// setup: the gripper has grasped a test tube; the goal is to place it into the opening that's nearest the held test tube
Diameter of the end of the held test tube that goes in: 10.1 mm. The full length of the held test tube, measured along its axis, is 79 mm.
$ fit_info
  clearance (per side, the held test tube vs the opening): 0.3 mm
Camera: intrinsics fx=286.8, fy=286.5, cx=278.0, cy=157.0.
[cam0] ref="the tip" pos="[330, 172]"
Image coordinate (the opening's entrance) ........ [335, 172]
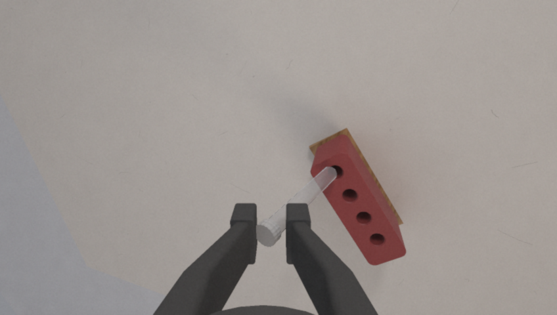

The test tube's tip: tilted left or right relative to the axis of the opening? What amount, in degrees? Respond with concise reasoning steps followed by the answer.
Tip at [330, 172]
50 mm back along its center line: [294, 207]
If it were straight, that would be at [325, 210]
The difference has a component of 32.1 px left
At about 1.81 px/mm, that's 32.1 / 1.81 = 17.7 mm
Its back end leans asin(17.7 / 50) = 21° that way, so its tip points right
So: 21° right
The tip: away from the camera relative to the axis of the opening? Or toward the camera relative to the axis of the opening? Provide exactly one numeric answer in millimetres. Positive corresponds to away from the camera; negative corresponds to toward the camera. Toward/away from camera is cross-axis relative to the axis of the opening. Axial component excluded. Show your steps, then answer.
Tip at [330, 172], opening at [335, 172]
Gap along the axis ≈ 5.0 mm
Pushed straight in, it lands at [330, 169]
Its miss has a component of 2.4 px toward the camera
Scale that way ≈ 1.28 px/mm
Offset = 2.4 / 1.28 = 1.9 mm
So: -1.9
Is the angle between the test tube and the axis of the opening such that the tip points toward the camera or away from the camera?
toward
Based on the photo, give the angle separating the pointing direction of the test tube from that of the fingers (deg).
34
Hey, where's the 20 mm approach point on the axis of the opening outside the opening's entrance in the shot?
[334, 185]
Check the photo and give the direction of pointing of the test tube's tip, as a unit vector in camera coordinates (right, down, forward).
[0.55, -0.35, 0.76]
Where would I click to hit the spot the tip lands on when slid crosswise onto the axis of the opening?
[334, 175]
